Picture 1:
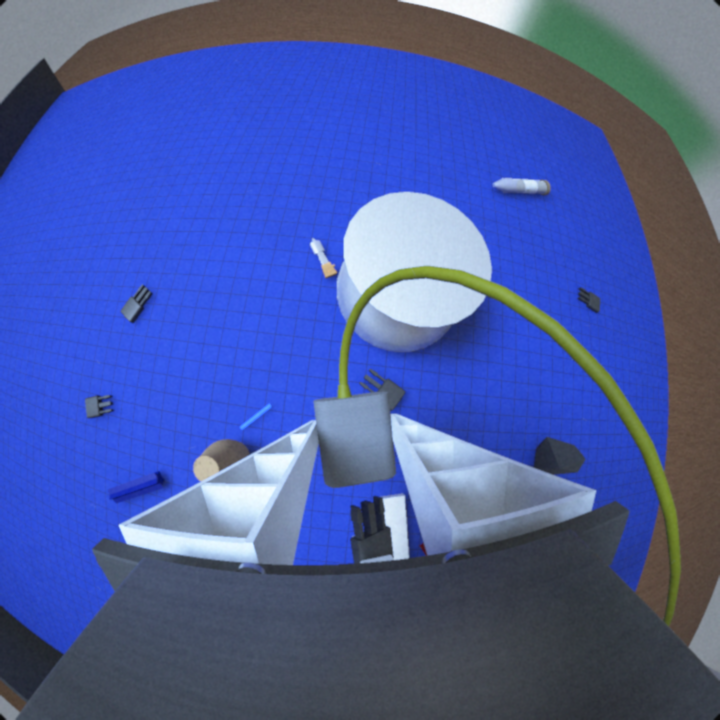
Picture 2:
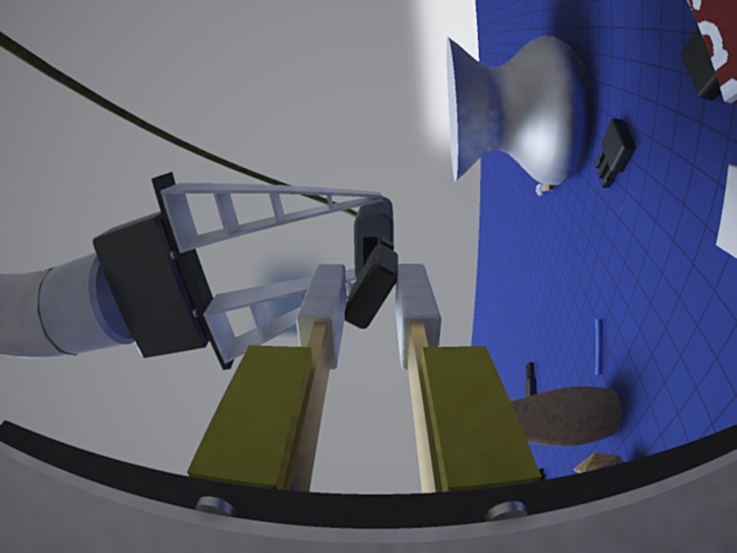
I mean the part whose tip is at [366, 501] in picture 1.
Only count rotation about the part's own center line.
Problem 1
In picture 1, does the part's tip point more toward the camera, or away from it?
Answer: toward
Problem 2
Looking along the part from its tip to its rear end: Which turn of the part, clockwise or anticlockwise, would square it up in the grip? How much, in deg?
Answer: 29° clockwise
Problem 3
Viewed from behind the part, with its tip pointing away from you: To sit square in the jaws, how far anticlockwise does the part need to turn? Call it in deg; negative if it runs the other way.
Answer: 29
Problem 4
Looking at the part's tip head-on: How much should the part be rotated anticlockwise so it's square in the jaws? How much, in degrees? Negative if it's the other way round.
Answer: -29
